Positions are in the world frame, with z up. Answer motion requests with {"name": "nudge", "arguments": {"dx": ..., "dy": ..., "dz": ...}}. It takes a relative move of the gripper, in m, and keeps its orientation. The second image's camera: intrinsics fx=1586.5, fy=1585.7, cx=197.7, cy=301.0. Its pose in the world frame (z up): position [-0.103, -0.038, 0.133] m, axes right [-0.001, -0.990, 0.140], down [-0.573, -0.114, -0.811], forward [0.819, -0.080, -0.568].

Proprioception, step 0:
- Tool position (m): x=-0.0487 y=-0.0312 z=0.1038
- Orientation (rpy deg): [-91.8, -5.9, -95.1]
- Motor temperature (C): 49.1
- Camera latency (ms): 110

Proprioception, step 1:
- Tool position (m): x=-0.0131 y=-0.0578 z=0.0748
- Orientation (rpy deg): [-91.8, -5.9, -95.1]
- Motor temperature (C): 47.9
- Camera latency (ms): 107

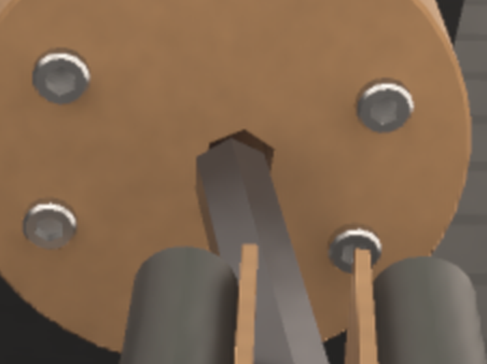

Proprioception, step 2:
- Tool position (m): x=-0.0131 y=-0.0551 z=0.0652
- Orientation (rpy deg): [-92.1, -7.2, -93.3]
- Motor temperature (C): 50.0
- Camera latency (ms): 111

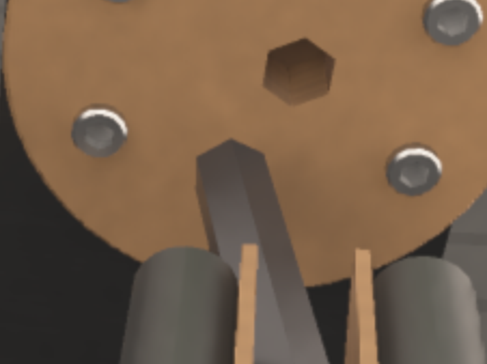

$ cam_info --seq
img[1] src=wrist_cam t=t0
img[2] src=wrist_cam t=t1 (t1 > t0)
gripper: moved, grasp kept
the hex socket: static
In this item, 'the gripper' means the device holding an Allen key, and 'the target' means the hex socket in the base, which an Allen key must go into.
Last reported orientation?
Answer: [-92.1, -7.2, -93.3]
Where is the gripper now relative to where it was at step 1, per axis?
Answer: x=0.0000 y=0.0027 z=-0.0096
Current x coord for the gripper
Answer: -0.0131 m
